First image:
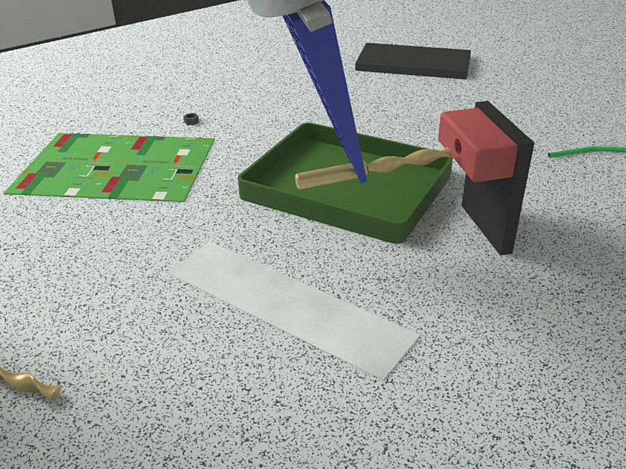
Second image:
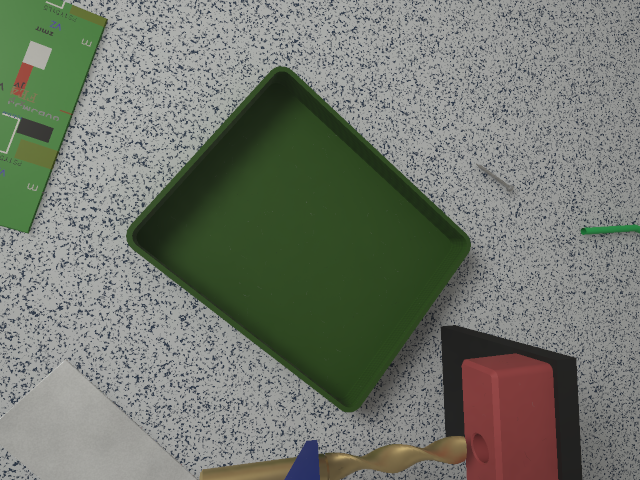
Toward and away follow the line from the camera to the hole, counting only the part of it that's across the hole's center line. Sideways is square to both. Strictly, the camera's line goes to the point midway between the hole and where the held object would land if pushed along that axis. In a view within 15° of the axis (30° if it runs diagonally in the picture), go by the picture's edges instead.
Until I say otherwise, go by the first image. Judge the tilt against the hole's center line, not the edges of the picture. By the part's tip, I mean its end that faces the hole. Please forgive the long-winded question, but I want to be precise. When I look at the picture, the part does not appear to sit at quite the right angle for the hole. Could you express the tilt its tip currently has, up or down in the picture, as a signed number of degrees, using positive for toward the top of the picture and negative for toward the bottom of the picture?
+3°
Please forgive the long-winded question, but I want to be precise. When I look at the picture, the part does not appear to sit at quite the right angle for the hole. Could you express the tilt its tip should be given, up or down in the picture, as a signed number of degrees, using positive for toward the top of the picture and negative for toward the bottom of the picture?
-3°
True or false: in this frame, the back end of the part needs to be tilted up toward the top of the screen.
True
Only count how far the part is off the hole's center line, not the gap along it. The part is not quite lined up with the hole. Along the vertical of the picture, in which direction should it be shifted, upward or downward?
Upward
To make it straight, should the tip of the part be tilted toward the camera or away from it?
The tip should be tilted 2° away from the camera.
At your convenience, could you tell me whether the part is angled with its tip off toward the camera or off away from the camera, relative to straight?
Toward
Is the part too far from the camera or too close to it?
Too far from the camera, by 1.1 mm.
